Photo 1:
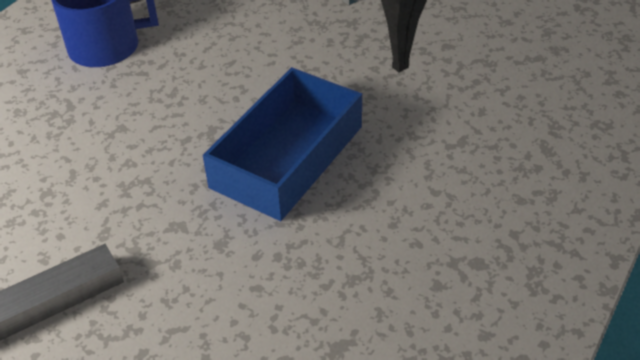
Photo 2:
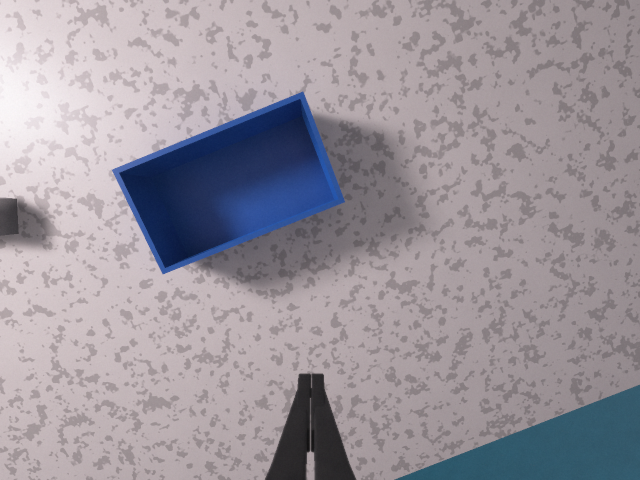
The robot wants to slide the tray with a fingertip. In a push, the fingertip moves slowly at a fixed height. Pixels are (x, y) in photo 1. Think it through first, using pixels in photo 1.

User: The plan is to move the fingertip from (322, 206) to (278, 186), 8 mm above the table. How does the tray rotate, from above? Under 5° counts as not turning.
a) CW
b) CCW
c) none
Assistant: Center of mass: (286, 144)
Looking along the push, its line passes 45 mm left of the center of mass.
Pushing on the left turns it clockwise.
Answer: a
